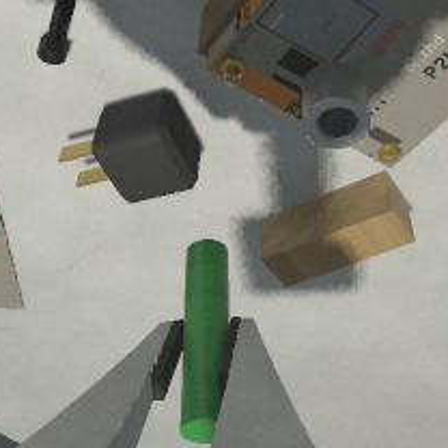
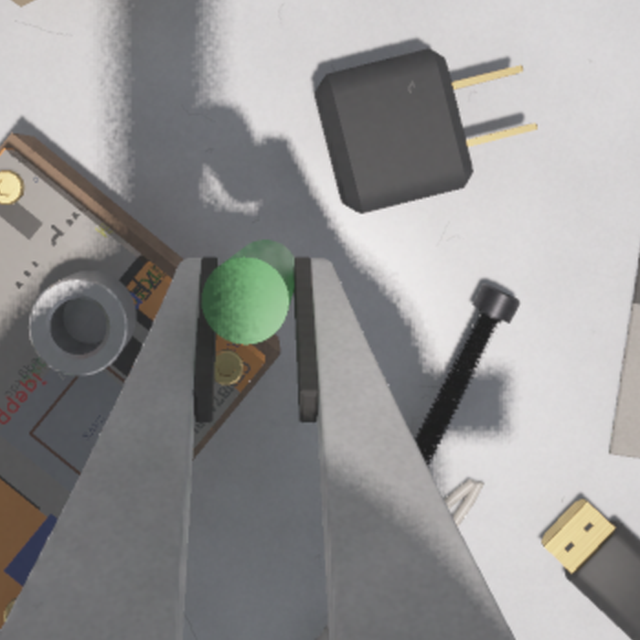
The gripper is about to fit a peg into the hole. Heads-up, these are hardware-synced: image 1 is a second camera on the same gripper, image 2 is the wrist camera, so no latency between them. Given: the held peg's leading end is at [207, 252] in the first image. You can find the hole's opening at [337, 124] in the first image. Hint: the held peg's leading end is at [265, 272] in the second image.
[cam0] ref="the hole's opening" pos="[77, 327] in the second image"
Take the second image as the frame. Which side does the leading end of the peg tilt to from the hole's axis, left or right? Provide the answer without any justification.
Right
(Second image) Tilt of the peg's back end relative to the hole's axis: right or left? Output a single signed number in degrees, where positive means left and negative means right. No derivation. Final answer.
+4
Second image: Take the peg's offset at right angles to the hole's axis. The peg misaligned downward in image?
No
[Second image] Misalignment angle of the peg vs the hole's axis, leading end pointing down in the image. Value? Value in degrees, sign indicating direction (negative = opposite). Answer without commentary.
+1
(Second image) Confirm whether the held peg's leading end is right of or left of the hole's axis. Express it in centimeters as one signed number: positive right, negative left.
+3.44
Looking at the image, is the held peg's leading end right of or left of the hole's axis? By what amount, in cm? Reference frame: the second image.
Right, 3.44 cm
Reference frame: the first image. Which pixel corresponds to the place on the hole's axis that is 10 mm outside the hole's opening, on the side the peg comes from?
[340, 150]
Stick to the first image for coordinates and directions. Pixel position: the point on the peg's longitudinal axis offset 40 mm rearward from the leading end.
[206, 413]
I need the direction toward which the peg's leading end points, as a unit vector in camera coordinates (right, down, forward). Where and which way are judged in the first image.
[-0.06, -0.63, 0.78]
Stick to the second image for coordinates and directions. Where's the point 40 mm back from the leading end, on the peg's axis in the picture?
[247, 297]
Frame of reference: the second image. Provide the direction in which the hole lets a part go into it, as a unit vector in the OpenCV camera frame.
[0.00, -0.03, 1.00]
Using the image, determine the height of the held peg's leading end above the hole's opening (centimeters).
2.98 cm
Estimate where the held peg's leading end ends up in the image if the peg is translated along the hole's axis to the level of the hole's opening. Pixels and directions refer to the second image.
[263, 257]
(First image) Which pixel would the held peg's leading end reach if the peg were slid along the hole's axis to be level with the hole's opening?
[214, 166]
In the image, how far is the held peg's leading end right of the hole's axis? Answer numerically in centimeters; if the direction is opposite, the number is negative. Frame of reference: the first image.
-3.34
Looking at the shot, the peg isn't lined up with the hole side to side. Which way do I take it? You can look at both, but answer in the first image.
Right
